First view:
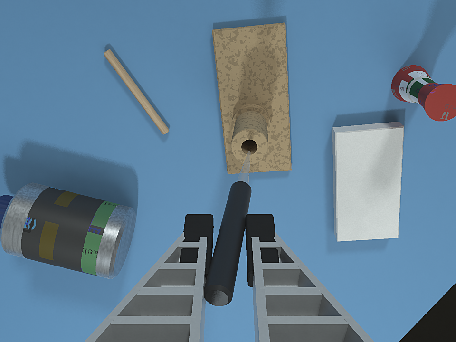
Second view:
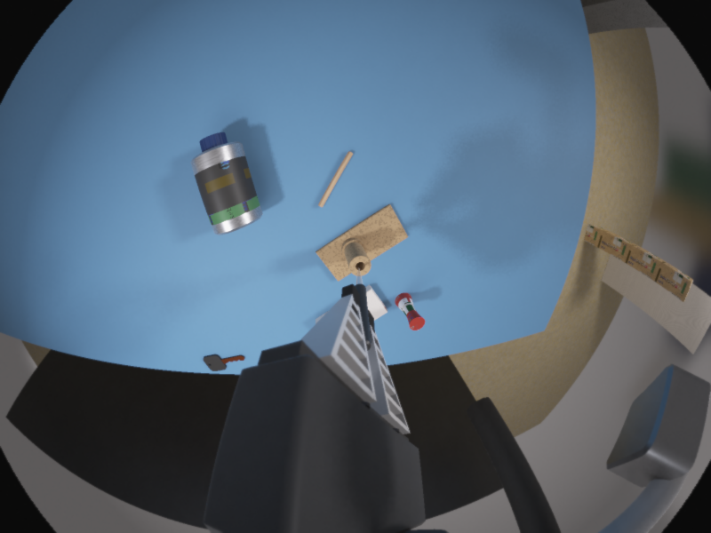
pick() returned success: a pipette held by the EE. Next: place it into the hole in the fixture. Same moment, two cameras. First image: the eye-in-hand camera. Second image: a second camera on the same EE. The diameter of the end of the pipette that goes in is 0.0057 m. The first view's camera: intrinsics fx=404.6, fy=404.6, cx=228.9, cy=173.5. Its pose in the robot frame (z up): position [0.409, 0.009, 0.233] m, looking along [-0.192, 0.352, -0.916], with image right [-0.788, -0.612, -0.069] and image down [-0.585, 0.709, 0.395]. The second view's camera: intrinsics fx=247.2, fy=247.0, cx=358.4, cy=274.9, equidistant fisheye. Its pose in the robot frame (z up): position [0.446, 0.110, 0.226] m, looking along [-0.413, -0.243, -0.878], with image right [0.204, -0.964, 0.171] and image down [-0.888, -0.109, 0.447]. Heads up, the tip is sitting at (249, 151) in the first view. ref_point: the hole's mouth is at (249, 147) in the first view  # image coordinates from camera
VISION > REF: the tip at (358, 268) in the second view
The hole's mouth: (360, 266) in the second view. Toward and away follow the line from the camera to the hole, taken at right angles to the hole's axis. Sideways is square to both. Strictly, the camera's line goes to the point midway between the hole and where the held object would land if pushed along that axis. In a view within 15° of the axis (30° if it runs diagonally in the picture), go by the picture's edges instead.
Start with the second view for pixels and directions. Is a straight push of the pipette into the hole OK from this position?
Not yet. Tilt the pipette's back end 8 degrees right and 4 degrees away from the camera, pivoting on its tip. Move the pipette 1.7 mm right. Then push it straight in.
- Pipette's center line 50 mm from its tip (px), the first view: (235, 214)
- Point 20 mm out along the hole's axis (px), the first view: (248, 162)
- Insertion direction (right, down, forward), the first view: [0.07, -0.39, 0.92]
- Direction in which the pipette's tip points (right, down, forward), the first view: [0.15, -0.51, 0.85]
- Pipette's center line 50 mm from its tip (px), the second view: (360, 302)
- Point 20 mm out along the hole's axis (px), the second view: (365, 277)
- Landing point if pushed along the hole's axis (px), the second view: (358, 267)
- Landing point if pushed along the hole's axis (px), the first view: (249, 150)
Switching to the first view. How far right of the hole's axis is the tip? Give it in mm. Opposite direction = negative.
+0.2
